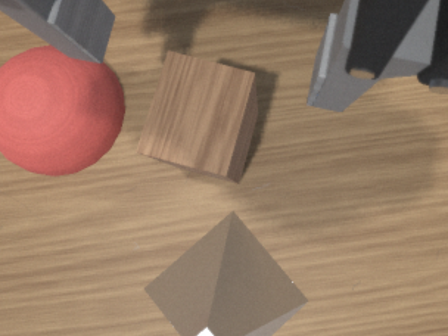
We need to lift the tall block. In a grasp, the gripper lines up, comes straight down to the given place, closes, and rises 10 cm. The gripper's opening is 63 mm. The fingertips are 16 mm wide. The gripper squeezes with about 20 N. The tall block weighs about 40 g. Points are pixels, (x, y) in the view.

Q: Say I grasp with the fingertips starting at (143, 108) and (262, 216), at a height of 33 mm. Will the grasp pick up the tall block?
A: Yes.
